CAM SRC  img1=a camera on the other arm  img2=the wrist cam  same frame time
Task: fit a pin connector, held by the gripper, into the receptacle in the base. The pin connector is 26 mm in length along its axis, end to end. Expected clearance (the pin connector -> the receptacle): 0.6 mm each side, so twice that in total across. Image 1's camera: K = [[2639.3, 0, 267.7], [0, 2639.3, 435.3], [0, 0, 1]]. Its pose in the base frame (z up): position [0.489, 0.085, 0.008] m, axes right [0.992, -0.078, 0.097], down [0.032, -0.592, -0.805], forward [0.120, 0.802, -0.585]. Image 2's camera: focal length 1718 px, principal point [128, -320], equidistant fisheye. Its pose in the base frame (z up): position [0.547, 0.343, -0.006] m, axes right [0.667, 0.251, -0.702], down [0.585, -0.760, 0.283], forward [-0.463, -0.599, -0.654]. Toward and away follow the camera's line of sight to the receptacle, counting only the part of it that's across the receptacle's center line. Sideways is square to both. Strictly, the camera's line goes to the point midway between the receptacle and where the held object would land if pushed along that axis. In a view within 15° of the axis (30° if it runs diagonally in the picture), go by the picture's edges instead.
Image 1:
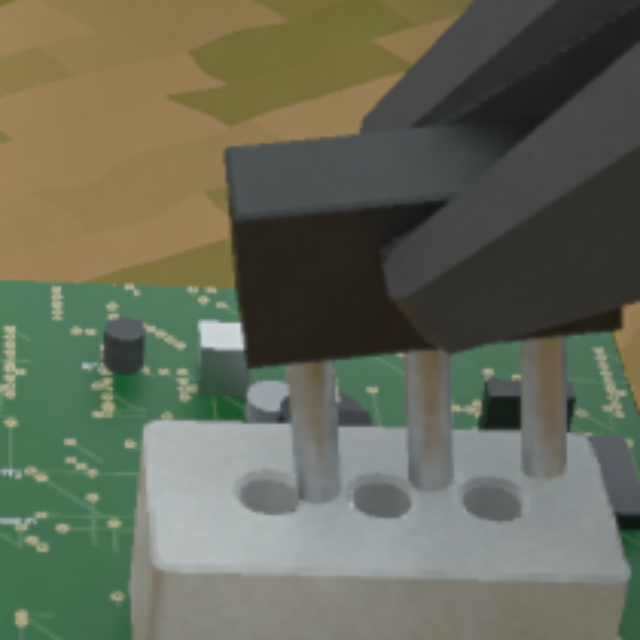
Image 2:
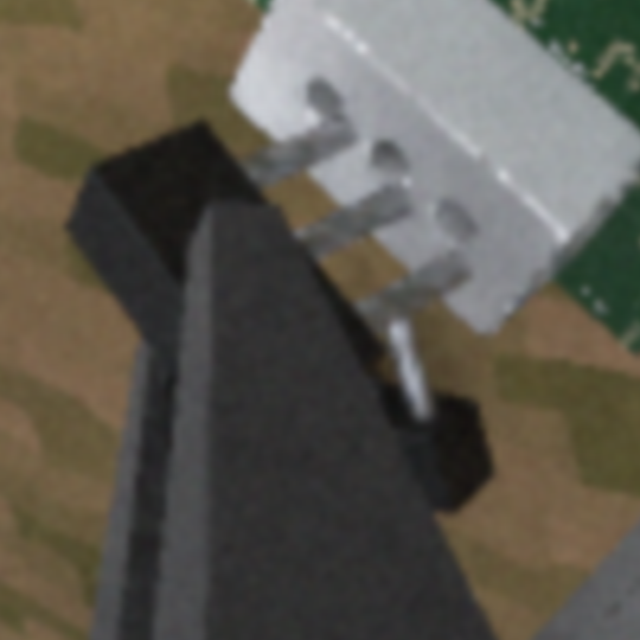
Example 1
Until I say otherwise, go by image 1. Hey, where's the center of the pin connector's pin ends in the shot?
[431, 478]
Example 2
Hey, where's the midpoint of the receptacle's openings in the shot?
[382, 495]
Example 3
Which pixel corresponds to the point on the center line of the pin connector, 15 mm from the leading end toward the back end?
[425, 301]
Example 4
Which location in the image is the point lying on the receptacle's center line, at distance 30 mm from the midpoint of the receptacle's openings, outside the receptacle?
[439, 124]
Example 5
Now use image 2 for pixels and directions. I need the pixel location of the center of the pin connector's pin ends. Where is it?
[401, 198]
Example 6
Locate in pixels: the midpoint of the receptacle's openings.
[386, 163]
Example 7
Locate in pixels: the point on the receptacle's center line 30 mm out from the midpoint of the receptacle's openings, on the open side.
[144, 342]
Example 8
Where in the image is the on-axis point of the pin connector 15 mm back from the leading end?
[268, 265]
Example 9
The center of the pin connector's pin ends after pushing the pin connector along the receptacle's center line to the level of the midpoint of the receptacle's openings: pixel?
[412, 189]
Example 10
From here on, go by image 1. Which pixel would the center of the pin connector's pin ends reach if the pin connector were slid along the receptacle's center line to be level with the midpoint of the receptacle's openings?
[428, 497]
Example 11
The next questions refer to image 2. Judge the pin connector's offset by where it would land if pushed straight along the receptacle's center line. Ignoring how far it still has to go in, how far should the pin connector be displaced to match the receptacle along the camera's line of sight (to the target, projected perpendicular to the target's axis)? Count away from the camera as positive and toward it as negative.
+0.7 mm
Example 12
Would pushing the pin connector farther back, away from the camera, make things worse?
No
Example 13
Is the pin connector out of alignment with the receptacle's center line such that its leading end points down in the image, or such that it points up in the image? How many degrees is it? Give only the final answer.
9° down
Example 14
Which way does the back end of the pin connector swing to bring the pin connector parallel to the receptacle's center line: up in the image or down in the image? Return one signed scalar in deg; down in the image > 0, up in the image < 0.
9
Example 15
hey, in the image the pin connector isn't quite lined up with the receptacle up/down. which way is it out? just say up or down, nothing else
down
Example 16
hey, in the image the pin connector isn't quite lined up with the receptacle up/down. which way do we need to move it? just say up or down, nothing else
up
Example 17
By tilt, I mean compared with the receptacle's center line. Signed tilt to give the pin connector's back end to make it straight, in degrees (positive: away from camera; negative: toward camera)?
-2°
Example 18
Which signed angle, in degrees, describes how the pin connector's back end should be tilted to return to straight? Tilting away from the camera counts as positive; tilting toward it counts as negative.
-2°
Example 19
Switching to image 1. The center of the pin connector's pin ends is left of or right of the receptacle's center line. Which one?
Right
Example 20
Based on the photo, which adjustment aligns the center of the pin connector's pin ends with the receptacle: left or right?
Left
